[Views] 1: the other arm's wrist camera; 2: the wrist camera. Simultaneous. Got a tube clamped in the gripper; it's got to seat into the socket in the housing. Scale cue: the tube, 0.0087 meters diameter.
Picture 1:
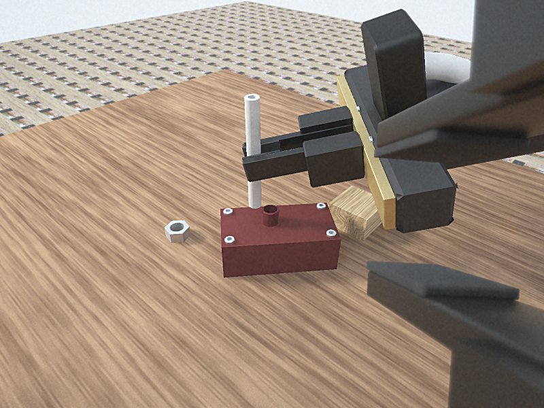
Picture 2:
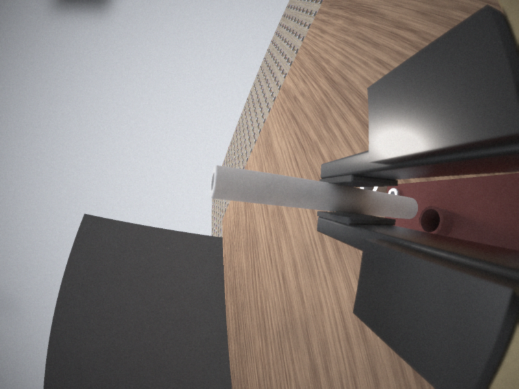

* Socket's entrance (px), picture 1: (270, 209)
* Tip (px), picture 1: (255, 204)
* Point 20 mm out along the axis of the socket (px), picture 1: (270, 184)
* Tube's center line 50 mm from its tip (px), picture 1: (253, 140)
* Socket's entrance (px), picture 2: (430, 220)
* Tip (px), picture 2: (409, 208)
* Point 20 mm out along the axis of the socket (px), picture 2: (401, 214)
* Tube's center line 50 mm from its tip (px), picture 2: (307, 194)
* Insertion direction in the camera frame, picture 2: [0.93, 0.17, 0.33]
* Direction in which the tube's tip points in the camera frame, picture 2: [0.94, 0.12, 0.32]
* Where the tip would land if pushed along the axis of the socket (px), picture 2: (411, 208)
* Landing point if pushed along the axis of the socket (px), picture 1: (255, 206)

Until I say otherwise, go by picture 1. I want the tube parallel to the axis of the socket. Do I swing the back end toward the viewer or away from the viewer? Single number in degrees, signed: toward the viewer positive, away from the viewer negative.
-4

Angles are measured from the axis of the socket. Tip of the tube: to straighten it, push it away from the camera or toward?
Toward

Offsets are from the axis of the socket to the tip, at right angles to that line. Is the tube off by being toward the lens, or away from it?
Away from the lens, 3.5 mm.

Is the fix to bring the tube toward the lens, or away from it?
Toward the lens, 3.5 mm.

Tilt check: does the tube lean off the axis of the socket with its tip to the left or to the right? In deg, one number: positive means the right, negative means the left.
1

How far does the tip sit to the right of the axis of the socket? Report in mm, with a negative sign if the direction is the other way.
-10.4

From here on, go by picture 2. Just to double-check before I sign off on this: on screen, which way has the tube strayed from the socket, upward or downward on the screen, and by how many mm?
Upward, 2.8 mm

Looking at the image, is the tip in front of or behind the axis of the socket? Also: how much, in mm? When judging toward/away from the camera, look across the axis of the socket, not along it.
Behind, 10.6 mm
